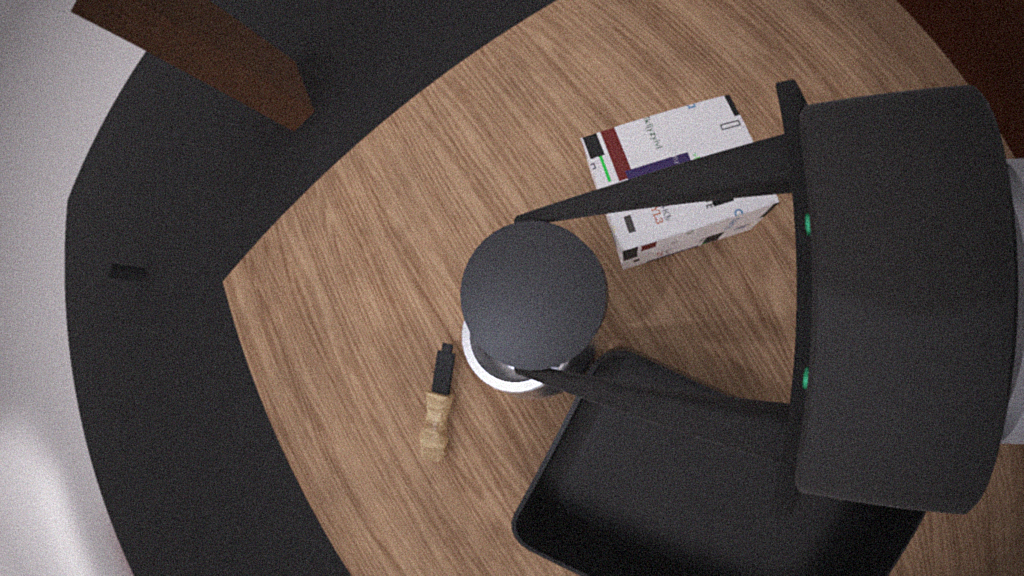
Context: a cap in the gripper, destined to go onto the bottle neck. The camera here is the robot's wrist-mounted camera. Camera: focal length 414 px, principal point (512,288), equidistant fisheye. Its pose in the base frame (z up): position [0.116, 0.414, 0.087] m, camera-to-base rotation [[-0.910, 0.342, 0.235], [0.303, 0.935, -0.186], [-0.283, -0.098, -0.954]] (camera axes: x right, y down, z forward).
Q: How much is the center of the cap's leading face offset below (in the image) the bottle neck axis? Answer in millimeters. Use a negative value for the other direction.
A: -18.5

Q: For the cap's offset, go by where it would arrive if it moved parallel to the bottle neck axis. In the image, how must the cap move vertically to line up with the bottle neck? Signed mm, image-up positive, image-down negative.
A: -18.5 mm

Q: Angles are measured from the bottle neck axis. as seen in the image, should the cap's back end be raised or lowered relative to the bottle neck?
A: it should be raised.

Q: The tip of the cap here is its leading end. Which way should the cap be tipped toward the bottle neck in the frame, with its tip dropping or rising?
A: dropping

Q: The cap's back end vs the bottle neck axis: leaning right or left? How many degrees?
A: 0°

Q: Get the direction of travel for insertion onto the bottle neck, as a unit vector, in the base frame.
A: [0.00, 0.00, -1.00]

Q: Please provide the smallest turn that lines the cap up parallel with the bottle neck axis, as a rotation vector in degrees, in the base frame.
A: [5, -2, 0]

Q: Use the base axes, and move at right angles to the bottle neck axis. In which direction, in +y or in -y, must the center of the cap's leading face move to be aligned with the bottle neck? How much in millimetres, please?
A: 12.9 mm +y

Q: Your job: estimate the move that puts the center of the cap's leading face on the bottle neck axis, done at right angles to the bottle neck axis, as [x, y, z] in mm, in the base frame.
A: [19.8, 12.9, 0.0]
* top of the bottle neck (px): (513,336)
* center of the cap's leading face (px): (542,294)
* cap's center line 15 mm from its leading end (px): (534,295)
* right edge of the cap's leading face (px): (608,292)
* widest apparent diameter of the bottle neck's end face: 110 px
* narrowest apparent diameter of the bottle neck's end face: 105 px
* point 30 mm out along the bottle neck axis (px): (492,337)
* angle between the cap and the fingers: 56°
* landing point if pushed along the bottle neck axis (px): (544,295)
